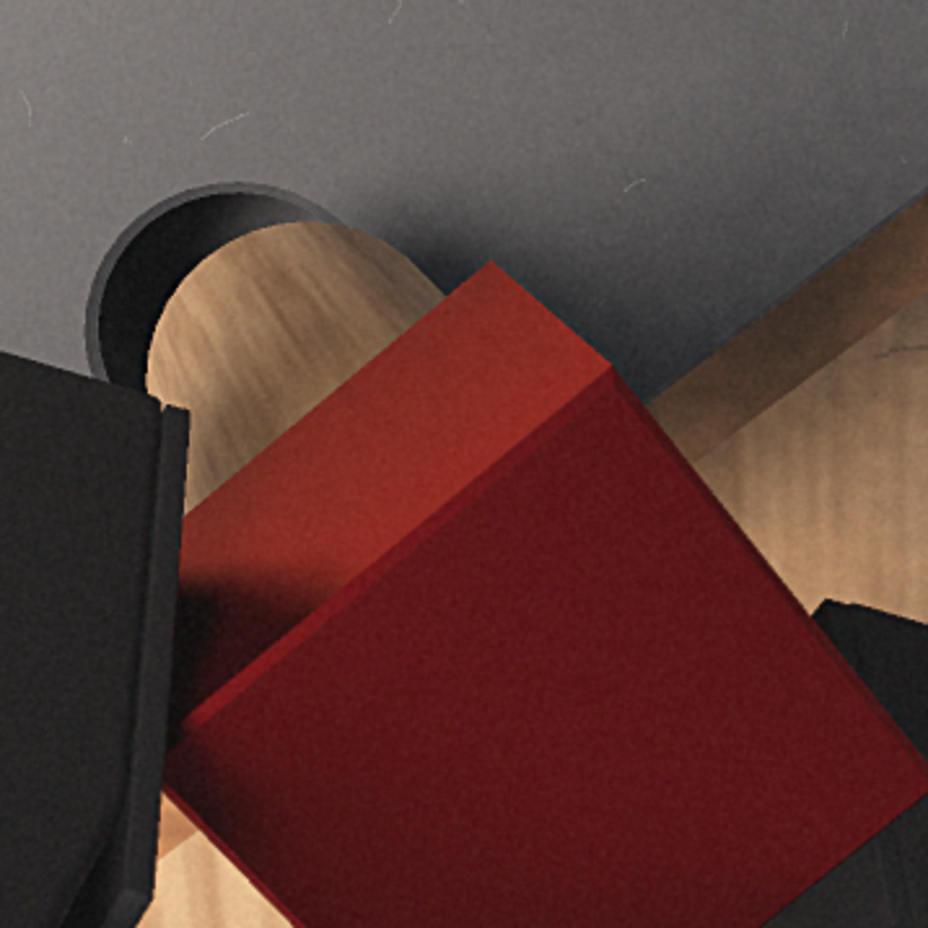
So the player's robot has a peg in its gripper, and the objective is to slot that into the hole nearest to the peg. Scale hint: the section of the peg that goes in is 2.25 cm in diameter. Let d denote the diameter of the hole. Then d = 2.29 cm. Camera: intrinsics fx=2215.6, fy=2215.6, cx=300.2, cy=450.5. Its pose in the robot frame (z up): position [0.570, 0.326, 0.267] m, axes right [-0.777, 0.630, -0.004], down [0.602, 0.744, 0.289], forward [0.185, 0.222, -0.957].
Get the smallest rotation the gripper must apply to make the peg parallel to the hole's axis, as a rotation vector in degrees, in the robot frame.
[6, 7, 0]
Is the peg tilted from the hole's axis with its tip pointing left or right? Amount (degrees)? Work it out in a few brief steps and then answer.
Tip at (303, 376)
50 mm back along its center line: (465, 635)
If it were straight, that would be at (300, 633)
The difference has a component of 166.2 px right
At about 19.91 px/mm, that's 166.2 / 19.91 = 8.3 mm
Its rear end leans asin(8.3 / 50) = 10° that way, so its tip points left
So: left, 10 degrees
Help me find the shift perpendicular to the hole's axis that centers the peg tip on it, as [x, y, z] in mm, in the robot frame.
[5.5, -1.7, 0.0]
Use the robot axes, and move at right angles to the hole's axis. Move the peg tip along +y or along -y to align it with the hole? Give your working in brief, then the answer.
Move right ≈ -5.4 mm, along [-0.78, 0.63, 0.00]
Move down in the image ≈ 2.2 mm, along [0.63, 0.78, 0.00]
y: -5.4 × 0.63 + 2.2 × 0.78 = -1.7 mm
So: -y
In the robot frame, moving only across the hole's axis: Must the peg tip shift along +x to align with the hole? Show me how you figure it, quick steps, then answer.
Move right ≈ -5.4 mm, along [-0.78, 0.63, 0.00]
Move down in the image ≈ 2.2 mm, along [0.63, 0.78, 0.00]
x: -5.4 × -0.78 + 2.2 × 0.63 = 5.6 mm
So: yes
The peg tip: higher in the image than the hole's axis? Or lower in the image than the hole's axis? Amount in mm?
higher, 2.2 mm
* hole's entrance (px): (238, 334)
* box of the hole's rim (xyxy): [97, 194, 378, 468]
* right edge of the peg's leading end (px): (456, 369)
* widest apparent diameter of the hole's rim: 282 px
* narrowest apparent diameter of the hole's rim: 272 px
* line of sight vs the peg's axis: 18 degrees
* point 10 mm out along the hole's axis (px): (234, 365)
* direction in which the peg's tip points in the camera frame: [-0.16, -0.29, 0.94]
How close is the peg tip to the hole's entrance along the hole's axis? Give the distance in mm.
Hard to tell when looking along the axis: about 11 to 30 mm. A side view would help.
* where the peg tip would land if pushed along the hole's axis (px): (304, 308)
